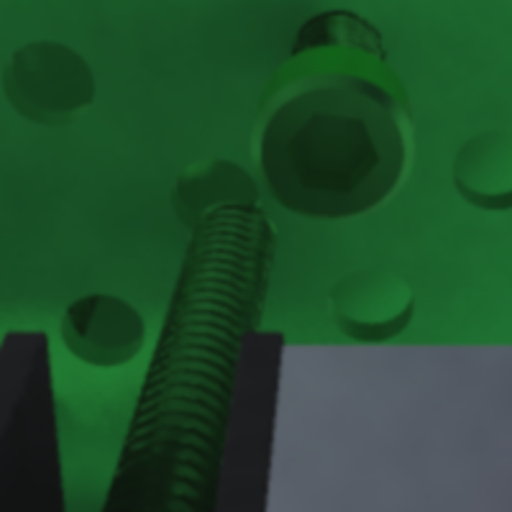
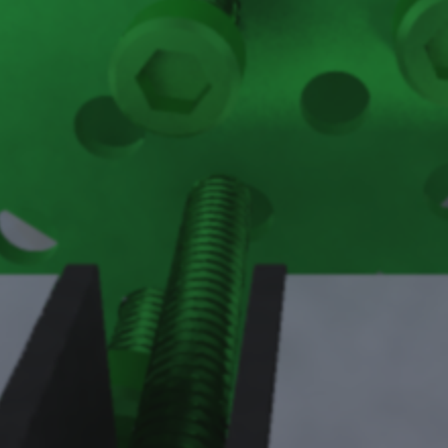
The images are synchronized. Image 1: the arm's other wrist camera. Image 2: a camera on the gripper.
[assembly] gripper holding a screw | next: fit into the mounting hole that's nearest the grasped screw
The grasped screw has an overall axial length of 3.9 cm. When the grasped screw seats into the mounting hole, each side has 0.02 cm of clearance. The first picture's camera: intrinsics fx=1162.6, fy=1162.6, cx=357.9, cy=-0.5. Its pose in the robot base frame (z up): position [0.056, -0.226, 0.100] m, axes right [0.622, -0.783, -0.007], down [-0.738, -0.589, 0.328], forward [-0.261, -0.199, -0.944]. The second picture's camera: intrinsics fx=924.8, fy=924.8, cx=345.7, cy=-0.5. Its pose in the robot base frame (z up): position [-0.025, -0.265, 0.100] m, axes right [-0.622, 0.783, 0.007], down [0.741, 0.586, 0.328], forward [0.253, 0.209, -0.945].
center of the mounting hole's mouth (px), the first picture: (215, 198)
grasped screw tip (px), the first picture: (236, 233)
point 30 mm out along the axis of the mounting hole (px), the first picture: (137, 509)
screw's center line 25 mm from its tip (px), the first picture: (169, 488)
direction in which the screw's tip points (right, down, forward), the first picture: [0.04, -0.33, 0.94]
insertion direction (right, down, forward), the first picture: [0.01, -0.33, 0.94]
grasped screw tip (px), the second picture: (220, 200)
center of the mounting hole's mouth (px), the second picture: (239, 214)
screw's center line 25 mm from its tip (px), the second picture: (184, 407)
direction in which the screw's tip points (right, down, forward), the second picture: [-0.04, -0.33, 0.94]
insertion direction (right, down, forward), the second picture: [-0.01, -0.33, 0.94]
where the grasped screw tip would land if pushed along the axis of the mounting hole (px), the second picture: (221, 194)
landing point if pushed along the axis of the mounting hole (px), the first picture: (237, 225)
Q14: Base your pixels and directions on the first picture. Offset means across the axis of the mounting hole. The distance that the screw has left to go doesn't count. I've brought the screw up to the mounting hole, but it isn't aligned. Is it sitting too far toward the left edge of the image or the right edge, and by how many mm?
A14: The right edge, 2 mm
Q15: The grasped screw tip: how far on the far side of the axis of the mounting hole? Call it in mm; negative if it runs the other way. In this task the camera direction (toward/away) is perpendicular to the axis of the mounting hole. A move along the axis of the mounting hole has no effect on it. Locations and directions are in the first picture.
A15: 2
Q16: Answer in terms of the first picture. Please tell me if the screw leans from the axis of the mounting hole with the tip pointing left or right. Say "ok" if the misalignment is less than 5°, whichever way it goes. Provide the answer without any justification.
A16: ok
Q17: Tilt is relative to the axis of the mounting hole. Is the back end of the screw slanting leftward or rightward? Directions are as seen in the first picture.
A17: It slants leftward.
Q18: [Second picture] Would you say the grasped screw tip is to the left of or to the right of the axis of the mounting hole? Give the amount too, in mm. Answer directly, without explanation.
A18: left, 2 mm
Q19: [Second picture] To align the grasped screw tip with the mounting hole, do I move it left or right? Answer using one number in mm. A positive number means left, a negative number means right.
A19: -2
